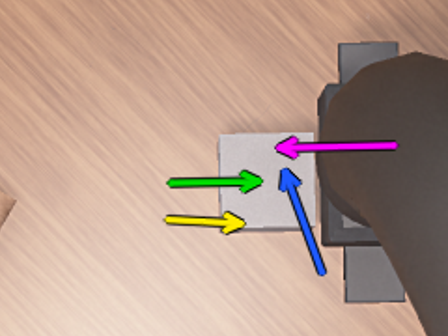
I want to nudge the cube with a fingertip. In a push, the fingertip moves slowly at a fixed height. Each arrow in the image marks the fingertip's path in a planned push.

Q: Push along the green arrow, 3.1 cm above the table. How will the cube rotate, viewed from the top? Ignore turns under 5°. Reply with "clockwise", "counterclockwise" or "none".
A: none

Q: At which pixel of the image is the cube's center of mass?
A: [265, 183]

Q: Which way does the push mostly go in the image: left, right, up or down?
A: right

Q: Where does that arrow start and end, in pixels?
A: From [170, 183] to [258, 181]
